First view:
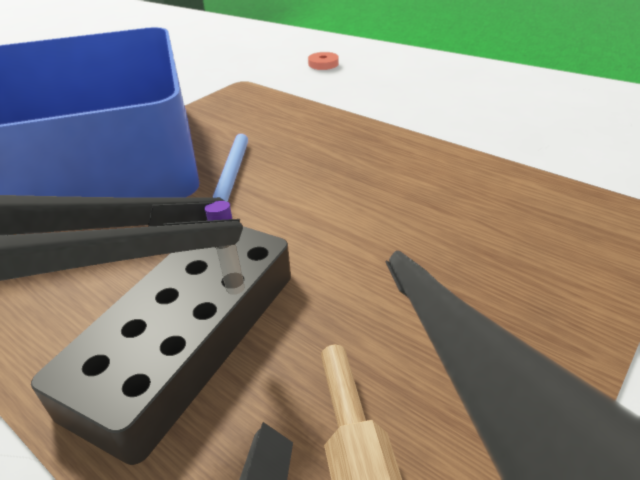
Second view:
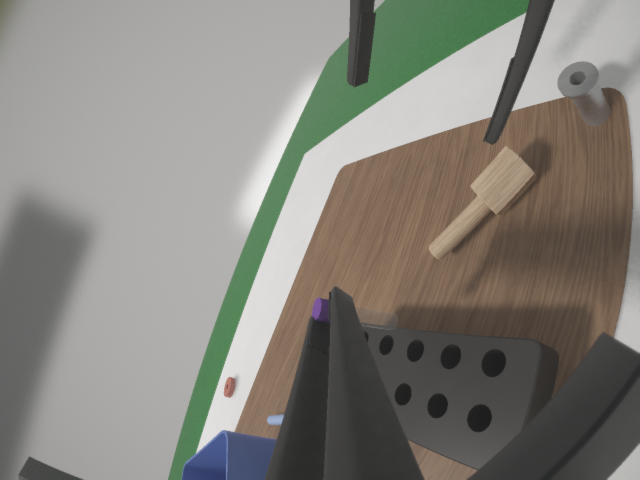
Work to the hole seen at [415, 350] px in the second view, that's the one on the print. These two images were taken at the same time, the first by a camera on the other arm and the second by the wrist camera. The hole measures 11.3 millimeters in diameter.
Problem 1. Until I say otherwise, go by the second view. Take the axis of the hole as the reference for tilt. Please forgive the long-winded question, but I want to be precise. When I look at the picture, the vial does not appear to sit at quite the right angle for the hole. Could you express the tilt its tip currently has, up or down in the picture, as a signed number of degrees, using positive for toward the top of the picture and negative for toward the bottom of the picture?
+8.0°
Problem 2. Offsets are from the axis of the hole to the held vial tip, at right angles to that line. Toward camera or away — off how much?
11 mm away from the camera.
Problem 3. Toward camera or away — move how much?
11 mm toward the camera.
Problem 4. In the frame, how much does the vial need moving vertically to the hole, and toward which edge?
10 mm, toward the bottom edge
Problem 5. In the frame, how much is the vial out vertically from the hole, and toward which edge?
10 mm, toward the top edge
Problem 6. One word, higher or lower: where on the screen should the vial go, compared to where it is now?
lower
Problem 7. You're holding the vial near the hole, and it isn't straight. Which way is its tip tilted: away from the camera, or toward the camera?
toward
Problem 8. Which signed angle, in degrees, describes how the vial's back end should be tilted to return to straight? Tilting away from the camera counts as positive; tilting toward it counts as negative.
-5.6°
